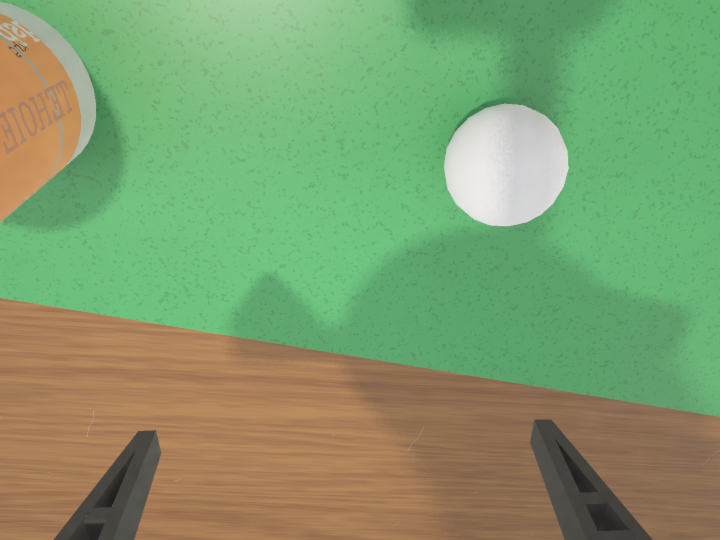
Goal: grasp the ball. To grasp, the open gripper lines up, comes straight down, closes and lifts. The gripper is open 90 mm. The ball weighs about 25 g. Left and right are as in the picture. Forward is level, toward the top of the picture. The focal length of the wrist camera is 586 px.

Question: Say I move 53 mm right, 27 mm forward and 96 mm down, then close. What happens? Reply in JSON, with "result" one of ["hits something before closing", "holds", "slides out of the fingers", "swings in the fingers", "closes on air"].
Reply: {"result": "holds"}

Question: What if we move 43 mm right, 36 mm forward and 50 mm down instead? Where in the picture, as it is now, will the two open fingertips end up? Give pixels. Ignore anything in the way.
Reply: [336, 215] and [647, 210]

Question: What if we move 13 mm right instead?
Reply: [214, 440] and [585, 429]
